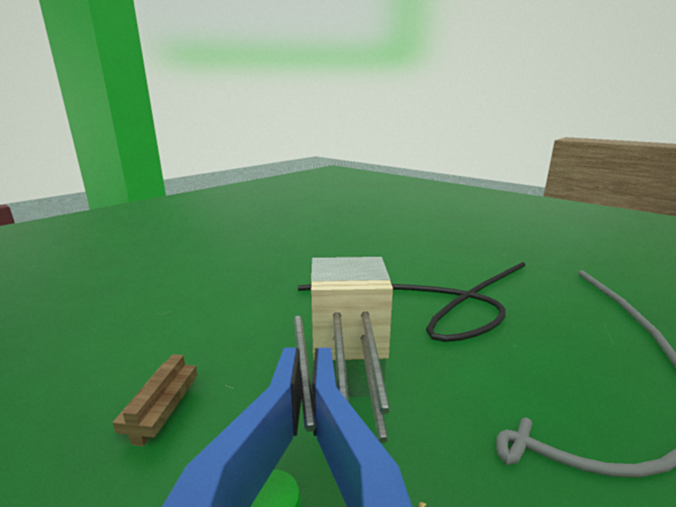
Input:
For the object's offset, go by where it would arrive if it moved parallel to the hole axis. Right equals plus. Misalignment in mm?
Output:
-20 mm
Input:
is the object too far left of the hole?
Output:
yes
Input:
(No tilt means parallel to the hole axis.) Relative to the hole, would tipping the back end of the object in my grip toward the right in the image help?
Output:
No
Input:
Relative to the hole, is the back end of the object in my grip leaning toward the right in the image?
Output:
Yes
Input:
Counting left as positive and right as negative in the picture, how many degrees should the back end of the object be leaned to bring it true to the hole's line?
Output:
6°
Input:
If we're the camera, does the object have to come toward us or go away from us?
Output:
away from us
